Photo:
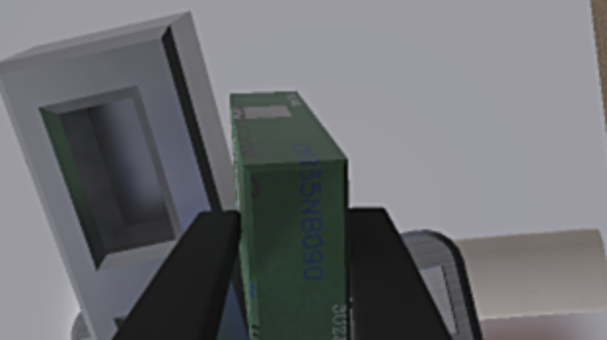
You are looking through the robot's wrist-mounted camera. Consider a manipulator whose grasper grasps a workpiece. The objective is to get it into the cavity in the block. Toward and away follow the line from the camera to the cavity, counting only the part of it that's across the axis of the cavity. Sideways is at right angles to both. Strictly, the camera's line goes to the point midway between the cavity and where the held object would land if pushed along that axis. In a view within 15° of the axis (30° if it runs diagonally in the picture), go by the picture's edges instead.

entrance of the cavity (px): (116, 182)
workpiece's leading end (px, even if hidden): (266, 165)
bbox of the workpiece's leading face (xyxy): [233, 94, 297, 233]
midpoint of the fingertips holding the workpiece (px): (292, 221)
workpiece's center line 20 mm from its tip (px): (277, 200)
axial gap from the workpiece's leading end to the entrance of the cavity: 6.6 mm
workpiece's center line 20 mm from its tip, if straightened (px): (257, 207)
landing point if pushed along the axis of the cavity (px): (268, 154)
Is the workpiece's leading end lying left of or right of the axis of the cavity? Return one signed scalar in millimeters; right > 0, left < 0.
19.9
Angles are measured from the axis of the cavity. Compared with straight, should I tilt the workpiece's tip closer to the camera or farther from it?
Closer to the camera.
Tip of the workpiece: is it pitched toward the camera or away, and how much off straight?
Away, 6°
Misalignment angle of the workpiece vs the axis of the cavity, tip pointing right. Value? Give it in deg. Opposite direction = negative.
-5
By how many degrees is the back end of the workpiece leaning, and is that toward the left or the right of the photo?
5°, toward the right.
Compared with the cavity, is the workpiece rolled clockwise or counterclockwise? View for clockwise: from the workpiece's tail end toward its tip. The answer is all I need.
clockwise
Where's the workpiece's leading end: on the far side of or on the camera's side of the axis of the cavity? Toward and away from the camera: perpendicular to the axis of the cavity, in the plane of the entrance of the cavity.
camera's side
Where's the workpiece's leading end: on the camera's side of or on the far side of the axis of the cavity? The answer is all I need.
camera's side
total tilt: 8 deg
